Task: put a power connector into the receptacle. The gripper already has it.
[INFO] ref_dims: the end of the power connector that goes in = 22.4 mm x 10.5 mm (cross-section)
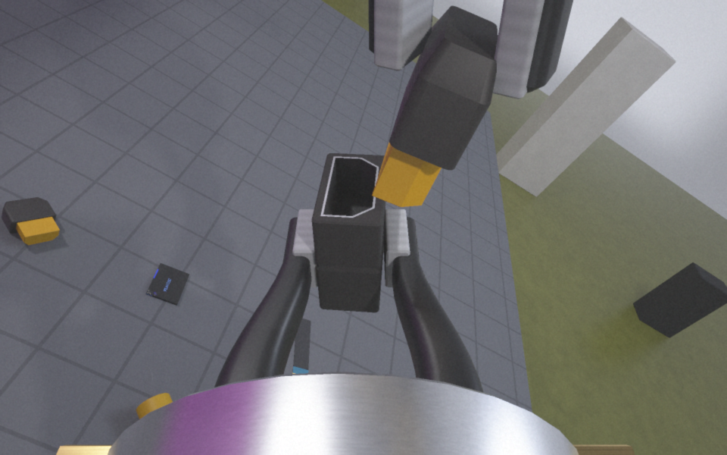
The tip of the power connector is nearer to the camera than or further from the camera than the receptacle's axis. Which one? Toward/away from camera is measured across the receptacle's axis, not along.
Nearer
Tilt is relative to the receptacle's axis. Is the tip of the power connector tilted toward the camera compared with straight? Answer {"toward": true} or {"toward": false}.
{"toward": true}
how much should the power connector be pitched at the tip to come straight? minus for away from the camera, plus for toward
-2°
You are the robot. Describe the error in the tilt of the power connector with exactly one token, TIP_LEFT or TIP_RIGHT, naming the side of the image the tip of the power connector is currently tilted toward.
TIP_LEFT
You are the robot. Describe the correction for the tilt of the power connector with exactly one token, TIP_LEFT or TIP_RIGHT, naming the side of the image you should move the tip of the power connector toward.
TIP_RIGHT
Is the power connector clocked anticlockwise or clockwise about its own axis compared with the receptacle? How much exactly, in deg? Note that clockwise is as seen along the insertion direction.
Clockwise, 7°
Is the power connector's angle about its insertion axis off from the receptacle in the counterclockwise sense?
No.
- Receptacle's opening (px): (352, 185)
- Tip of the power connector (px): (402, 177)
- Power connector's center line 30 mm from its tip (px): (463, 50)
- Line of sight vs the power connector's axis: 58°
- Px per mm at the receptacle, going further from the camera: 2.5
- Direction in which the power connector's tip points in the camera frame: [-0.32, 0.71, 0.63]
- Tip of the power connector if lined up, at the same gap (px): (351, 151)
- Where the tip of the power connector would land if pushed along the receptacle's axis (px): (400, 211)
